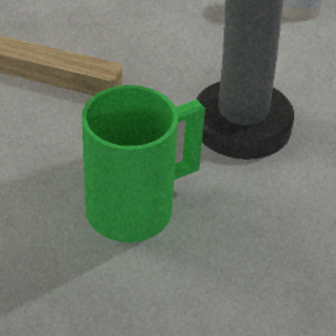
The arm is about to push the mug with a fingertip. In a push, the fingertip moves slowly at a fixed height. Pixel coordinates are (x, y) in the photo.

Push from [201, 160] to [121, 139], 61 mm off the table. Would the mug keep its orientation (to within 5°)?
No.
